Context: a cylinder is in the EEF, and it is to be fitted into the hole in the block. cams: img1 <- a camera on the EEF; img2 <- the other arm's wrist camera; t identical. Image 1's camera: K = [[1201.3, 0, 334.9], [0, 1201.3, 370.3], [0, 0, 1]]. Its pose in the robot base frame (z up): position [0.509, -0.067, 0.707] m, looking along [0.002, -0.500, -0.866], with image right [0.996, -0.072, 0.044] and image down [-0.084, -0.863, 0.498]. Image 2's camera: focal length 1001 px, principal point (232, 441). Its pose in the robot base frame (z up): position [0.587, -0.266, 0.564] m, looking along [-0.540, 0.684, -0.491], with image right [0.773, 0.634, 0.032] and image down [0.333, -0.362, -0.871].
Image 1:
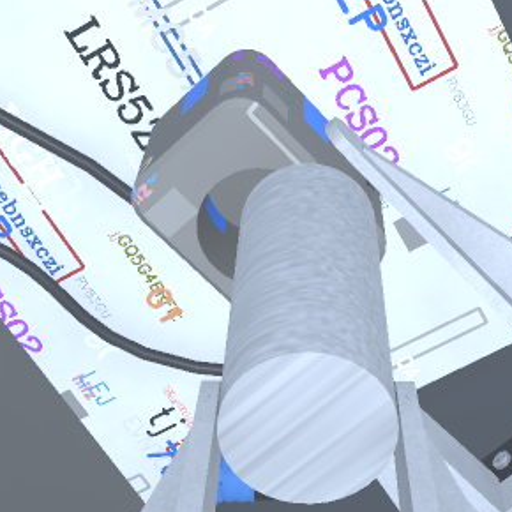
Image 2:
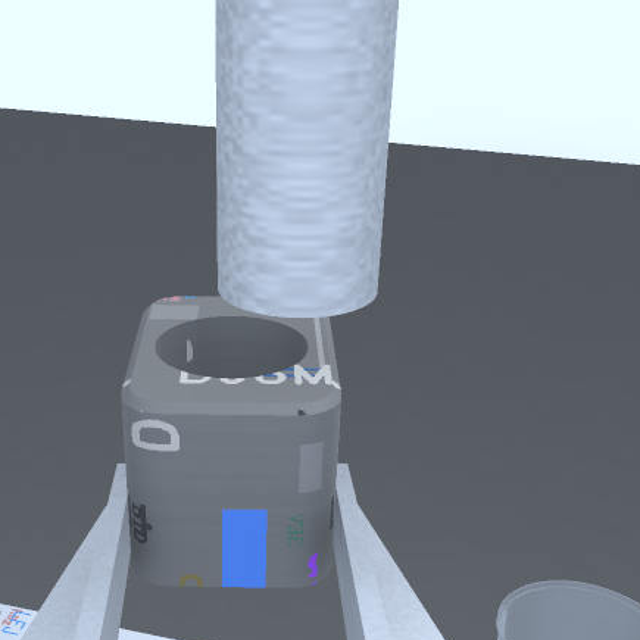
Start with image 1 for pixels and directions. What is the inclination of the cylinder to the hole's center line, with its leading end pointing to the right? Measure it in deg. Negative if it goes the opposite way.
0

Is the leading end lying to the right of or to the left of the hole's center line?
right

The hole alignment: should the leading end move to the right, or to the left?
left

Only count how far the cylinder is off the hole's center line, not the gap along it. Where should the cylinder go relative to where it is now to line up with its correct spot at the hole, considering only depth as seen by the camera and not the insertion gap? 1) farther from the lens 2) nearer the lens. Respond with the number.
1

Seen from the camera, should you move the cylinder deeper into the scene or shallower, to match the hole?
Deeper

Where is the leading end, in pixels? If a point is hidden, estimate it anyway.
(308, 227)

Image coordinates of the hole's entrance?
(261, 228)

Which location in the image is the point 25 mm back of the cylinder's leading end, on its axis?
(308, 292)

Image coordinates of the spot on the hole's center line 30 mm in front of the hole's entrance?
(255, 305)

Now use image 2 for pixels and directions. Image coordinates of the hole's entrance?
(231, 345)

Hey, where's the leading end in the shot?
(297, 287)

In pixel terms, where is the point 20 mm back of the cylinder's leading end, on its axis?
(301, 151)

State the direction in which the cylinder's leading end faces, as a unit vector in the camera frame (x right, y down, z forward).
[0.00, 0.87, 0.49]

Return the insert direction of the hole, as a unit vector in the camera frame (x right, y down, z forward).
[0.00, 0.87, 0.49]

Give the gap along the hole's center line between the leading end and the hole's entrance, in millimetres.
10.3

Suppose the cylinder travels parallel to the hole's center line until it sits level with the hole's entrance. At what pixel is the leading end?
(295, 351)

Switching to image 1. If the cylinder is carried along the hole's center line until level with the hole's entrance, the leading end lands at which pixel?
(308, 203)
